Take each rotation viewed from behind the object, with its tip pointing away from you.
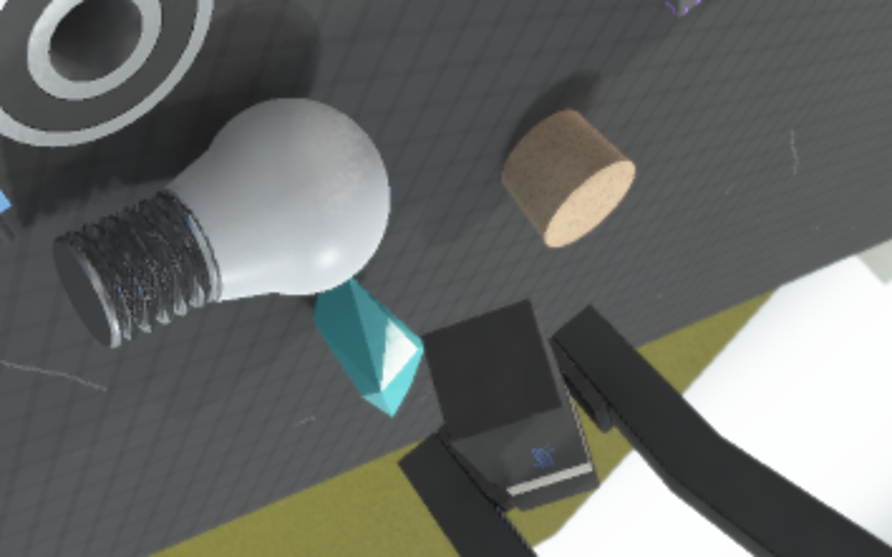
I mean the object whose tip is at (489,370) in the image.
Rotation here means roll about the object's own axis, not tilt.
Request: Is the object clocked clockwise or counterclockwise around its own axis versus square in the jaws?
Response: Counterclockwise
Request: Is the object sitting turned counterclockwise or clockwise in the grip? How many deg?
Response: Counterclockwise, 22°
